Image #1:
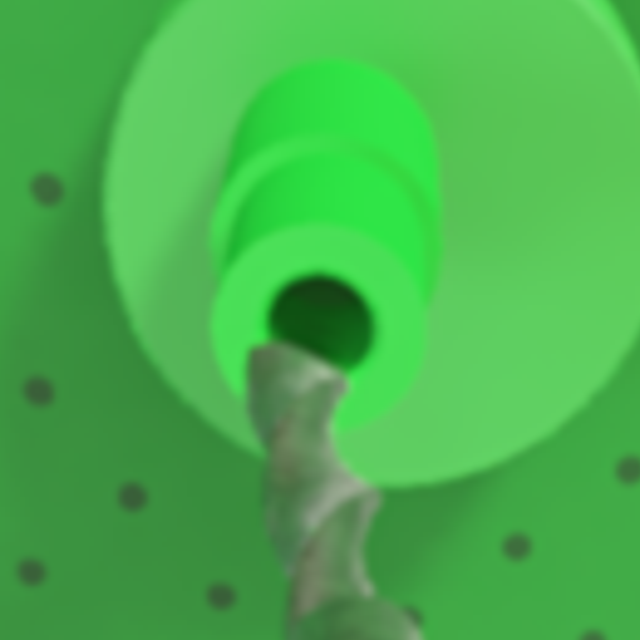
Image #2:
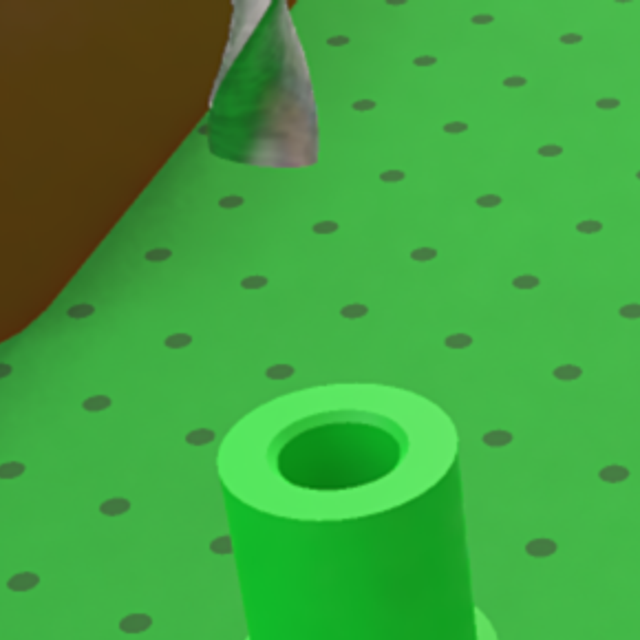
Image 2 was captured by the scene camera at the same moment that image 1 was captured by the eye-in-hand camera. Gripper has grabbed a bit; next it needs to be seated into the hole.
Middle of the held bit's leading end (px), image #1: (293, 373)
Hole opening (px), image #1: (319, 332)
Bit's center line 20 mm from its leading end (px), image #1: (313, 464)
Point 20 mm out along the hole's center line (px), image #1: (313, 408)
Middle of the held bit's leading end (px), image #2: (263, 155)
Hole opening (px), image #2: (337, 449)
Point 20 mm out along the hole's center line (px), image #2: (309, 250)
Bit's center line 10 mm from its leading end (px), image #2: (260, 39)
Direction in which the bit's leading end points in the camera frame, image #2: [-0.06, 0.77, 0.64]
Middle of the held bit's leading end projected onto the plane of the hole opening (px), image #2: (303, 420)
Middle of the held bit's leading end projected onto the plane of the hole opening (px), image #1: (304, 274)
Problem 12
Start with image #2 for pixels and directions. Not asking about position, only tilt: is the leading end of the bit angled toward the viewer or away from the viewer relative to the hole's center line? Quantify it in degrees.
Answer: 2 deg toward
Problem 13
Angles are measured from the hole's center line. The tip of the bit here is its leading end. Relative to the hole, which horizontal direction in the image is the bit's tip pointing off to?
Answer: Left
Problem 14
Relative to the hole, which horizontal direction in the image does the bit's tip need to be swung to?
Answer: Right
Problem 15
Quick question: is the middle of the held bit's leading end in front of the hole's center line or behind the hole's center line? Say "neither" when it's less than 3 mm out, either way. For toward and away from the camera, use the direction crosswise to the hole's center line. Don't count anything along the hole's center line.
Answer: Behind
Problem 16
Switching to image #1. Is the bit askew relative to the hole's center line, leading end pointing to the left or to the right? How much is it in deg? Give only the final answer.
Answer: 7 deg left
